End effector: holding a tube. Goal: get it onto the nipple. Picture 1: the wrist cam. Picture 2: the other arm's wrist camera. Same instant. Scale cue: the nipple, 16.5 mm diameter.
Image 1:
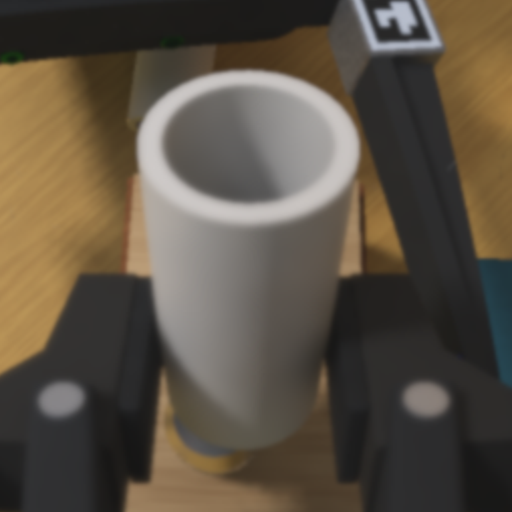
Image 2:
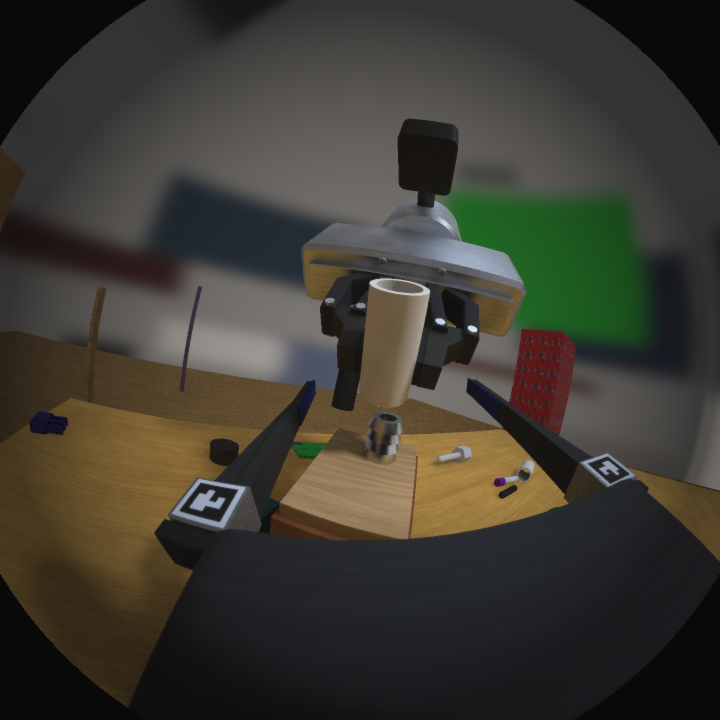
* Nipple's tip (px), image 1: (214, 416)
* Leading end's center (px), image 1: (242, 382)
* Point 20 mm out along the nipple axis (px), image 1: (211, 396)
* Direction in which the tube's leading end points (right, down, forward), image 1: [-0.01, 0.67, 0.75]
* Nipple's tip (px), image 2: (388, 417)
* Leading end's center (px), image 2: (383, 391)
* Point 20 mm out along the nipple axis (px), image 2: (396, 376)
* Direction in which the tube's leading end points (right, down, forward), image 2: [-0.08, 0.85, 0.51]
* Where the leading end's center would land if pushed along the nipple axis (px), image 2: (378, 418)
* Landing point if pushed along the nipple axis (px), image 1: (241, 396)
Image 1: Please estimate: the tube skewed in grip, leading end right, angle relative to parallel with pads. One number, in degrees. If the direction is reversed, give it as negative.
-1
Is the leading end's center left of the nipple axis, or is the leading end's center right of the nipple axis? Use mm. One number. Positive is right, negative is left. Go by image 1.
4
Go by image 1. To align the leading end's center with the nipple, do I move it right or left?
Left
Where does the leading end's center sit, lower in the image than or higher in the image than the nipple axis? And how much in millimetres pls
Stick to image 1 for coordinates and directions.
Higher, 3 mm
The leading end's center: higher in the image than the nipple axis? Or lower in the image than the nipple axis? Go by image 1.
Higher
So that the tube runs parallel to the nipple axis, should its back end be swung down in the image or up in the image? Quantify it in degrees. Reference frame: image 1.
Down, 20°
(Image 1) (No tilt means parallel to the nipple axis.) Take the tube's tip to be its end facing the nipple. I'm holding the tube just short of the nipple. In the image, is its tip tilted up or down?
Down
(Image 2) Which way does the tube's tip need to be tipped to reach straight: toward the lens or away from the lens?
Toward the lens, by 20°.
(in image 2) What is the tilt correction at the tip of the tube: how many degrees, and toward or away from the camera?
20° toward the camera
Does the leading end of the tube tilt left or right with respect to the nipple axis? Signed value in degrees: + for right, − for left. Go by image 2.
1
